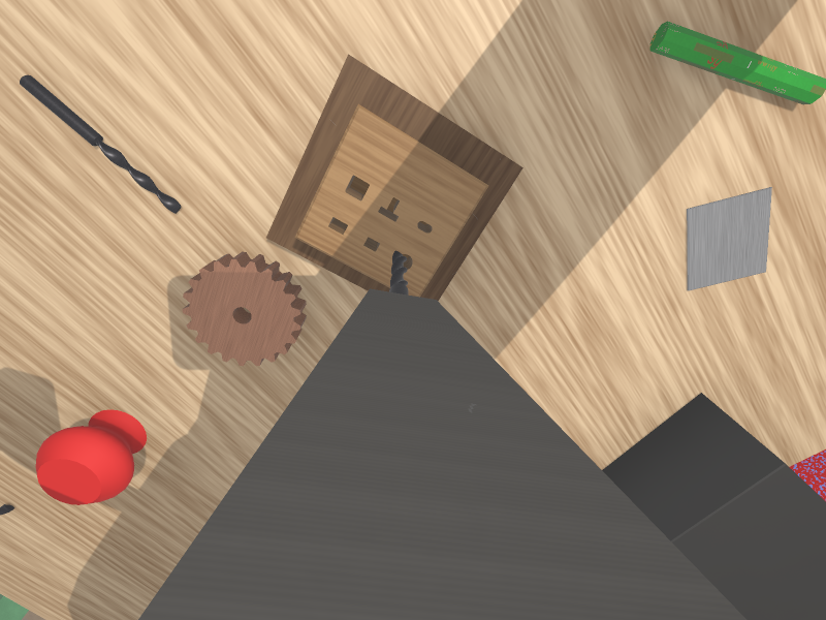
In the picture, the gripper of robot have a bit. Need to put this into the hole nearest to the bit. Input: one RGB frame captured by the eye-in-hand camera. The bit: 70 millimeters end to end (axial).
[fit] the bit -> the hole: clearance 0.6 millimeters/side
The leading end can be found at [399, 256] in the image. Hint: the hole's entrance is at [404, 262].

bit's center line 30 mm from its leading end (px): [399, 281]
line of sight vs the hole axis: 16°
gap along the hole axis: 8 mm
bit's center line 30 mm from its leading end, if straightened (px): [399, 281]
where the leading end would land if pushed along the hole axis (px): [399, 251]

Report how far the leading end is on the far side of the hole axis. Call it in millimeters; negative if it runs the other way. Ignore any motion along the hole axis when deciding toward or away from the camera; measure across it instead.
-5

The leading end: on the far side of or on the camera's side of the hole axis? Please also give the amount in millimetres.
camera's side, 5 mm
